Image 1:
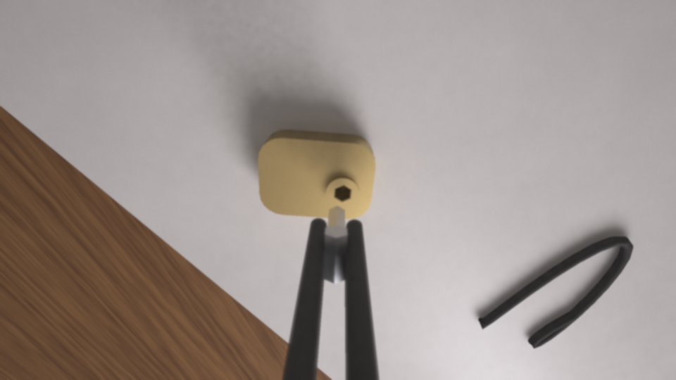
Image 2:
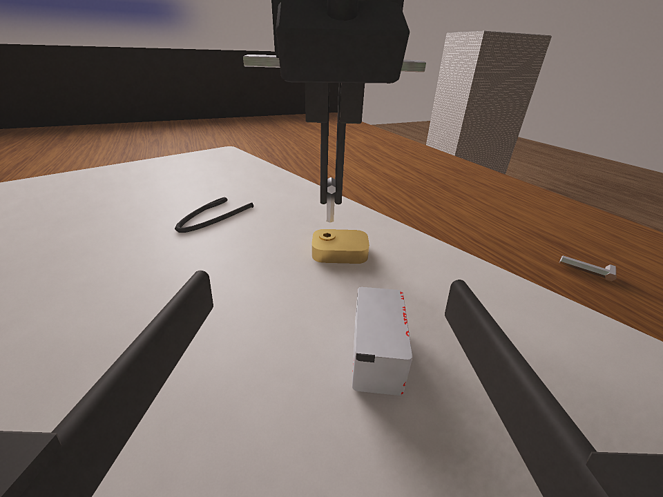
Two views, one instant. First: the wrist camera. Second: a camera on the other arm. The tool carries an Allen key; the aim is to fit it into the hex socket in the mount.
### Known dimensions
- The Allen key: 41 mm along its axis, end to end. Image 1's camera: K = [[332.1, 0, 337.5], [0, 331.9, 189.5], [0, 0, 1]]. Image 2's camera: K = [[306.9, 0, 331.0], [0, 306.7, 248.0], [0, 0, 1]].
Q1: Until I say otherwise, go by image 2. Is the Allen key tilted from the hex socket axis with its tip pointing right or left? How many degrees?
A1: 0°

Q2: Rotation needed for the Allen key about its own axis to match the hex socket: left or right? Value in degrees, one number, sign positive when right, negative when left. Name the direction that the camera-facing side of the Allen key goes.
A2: -2

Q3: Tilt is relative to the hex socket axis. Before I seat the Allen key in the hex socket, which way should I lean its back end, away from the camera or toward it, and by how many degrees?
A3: Away from the camera, by 3 degrees.

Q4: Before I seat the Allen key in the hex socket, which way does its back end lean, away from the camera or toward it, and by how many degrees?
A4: Toward the camera, by 3 degrees.

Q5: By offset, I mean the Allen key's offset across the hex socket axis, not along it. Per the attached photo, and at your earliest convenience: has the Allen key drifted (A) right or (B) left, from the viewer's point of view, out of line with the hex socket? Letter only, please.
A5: A

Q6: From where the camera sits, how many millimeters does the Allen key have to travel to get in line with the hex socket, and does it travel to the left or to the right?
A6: 2.3 mm, to the left

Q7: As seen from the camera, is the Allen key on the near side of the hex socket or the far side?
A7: far

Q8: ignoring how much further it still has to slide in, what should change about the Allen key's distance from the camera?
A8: make it closer

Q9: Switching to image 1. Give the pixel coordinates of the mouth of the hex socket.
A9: [342, 193]

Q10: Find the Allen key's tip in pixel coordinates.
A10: [336, 213]

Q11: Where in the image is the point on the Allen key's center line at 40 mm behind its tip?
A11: [334, 271]

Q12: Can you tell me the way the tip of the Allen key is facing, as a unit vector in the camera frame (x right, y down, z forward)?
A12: [0.01, -0.40, 0.92]

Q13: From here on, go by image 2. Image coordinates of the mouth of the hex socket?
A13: [327, 235]

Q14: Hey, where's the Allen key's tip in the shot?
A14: [330, 220]

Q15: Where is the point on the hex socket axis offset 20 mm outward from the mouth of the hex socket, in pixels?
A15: [327, 215]

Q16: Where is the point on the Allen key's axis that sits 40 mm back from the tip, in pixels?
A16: [331, 180]

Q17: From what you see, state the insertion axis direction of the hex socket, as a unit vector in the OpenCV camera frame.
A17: [-0.02, 0.84, 0.54]

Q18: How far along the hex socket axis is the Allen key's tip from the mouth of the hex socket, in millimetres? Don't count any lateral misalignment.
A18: 13.8 mm

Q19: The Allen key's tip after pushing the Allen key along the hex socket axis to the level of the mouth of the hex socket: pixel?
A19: [329, 233]

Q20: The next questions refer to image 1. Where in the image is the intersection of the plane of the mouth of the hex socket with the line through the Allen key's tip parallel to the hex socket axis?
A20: [337, 198]
